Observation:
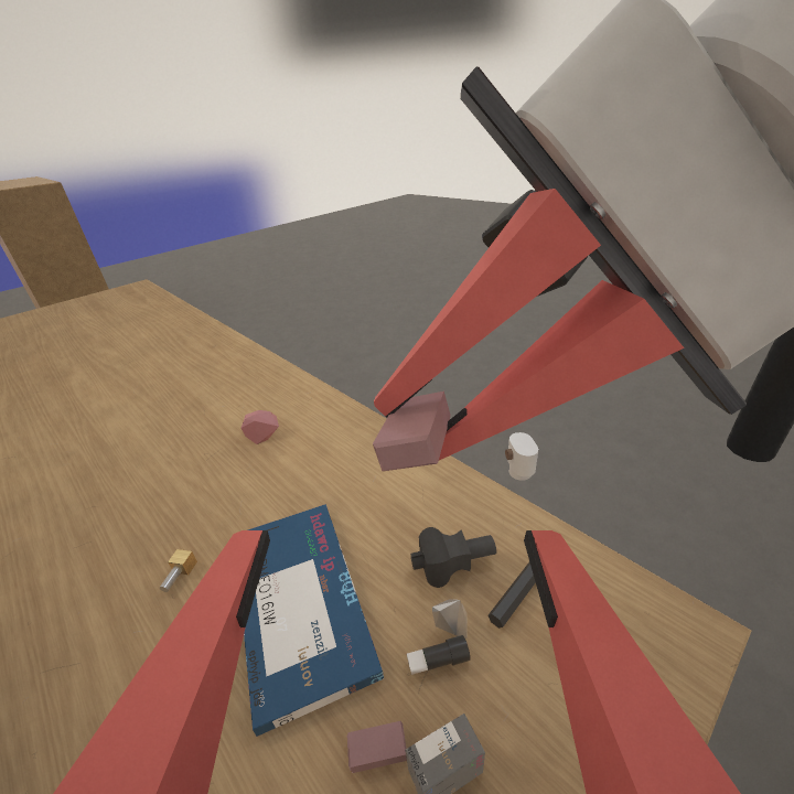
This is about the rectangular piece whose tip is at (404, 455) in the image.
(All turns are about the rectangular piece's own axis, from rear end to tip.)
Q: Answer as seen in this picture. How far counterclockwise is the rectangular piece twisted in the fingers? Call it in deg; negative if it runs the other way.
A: -28.0
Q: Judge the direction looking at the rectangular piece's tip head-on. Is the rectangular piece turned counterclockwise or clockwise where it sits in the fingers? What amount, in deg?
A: 28.0 degrees clockwise
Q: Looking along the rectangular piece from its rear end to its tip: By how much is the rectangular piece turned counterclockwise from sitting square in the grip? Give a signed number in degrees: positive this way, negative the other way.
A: 28.0
